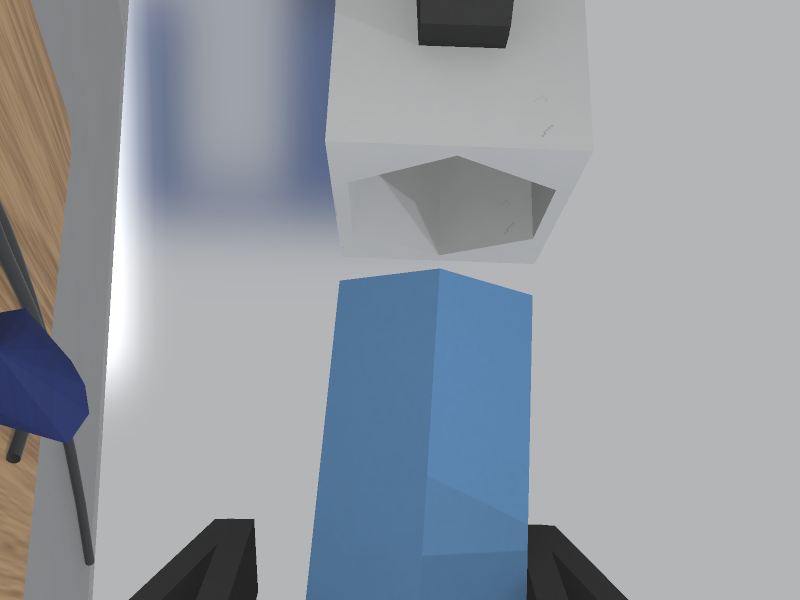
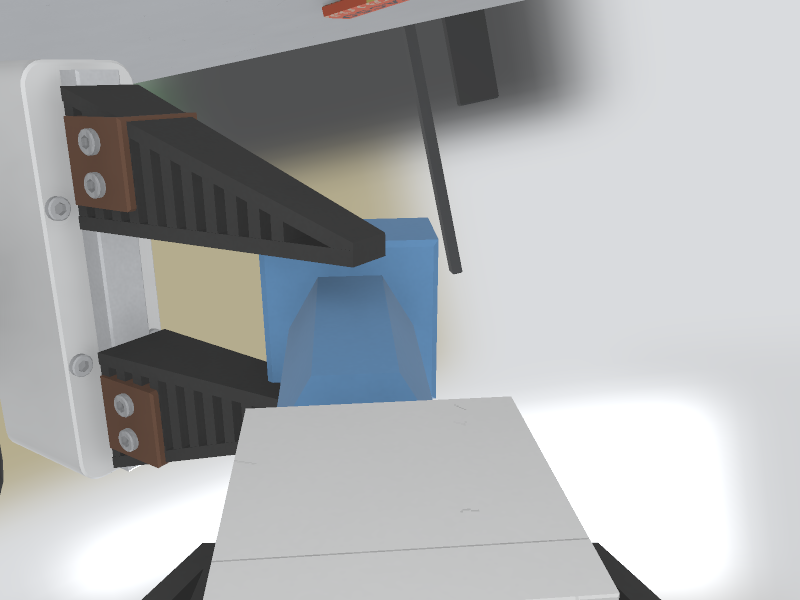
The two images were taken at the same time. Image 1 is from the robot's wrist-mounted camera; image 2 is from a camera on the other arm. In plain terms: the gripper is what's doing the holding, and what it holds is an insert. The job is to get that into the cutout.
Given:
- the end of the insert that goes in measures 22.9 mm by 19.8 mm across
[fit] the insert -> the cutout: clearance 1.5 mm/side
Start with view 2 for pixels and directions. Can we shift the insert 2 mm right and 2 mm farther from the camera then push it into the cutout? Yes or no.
No. Tilt the insert's back end 2 deg farther from the camera, pivoting on its tip. Then make that move, and guide it straight in.
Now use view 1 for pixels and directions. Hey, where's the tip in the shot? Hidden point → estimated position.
(432, 304)
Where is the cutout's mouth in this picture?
(446, 212)
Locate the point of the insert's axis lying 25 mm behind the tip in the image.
(417, 543)
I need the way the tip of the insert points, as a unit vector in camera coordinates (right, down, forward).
[0.08, -0.95, 0.31]
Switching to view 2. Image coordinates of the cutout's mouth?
(381, 503)
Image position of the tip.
(357, 440)
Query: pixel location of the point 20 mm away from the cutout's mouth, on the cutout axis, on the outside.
(371, 423)
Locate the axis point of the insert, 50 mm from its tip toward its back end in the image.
(350, 306)
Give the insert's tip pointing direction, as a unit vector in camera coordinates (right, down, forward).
[0.07, 0.36, -0.93]
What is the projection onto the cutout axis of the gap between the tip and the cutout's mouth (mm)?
12 mm
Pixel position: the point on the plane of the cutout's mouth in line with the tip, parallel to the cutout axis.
(361, 492)
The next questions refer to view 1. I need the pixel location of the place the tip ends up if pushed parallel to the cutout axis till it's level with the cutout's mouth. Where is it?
(434, 203)
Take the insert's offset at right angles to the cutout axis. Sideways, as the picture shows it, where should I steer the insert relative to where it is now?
Further right
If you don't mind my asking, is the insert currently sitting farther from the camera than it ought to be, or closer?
closer
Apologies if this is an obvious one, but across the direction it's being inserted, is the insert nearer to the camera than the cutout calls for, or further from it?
nearer
